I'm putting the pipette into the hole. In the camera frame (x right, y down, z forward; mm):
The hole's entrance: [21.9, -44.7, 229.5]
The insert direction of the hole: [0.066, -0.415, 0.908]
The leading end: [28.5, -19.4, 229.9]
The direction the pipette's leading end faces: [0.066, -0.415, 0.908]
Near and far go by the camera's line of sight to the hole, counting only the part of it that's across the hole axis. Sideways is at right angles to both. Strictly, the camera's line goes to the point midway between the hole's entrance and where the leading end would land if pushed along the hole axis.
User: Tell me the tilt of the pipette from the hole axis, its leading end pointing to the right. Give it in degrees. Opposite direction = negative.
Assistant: 0.0
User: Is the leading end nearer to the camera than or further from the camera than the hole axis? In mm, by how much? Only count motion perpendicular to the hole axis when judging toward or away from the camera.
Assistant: Further, 24.0 mm
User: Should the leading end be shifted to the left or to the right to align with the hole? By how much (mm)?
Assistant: Left, 3.6 mm
